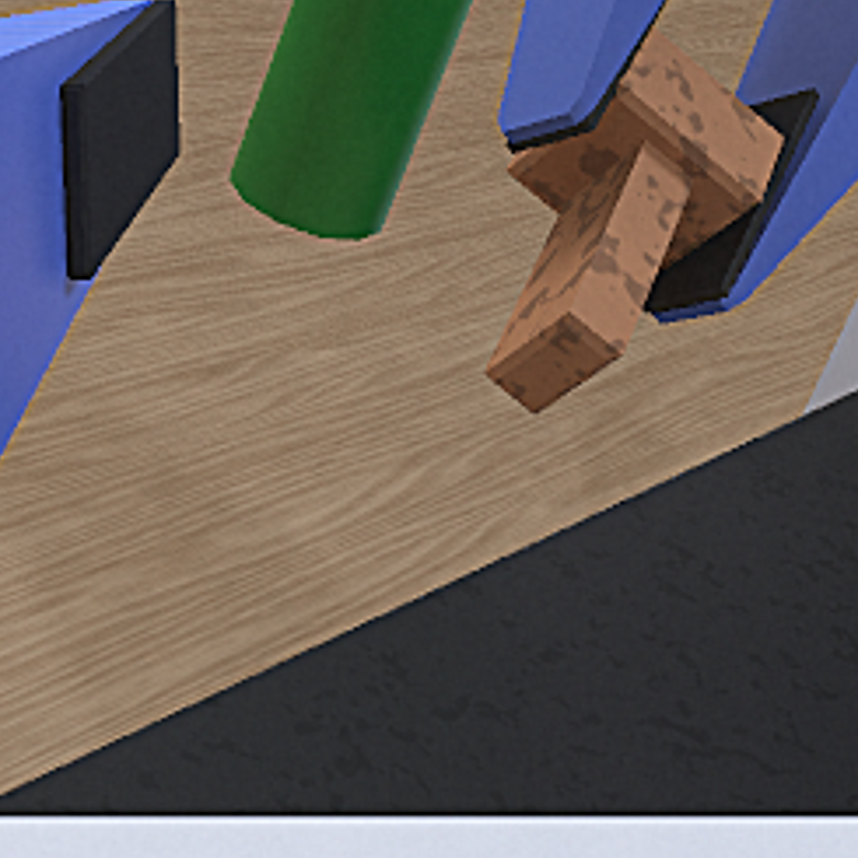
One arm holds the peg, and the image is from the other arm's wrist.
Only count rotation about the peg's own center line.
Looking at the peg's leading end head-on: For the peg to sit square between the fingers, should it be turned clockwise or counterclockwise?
Clockwise

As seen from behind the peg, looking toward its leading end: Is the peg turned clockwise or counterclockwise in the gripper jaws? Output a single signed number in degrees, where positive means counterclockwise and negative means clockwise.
-16
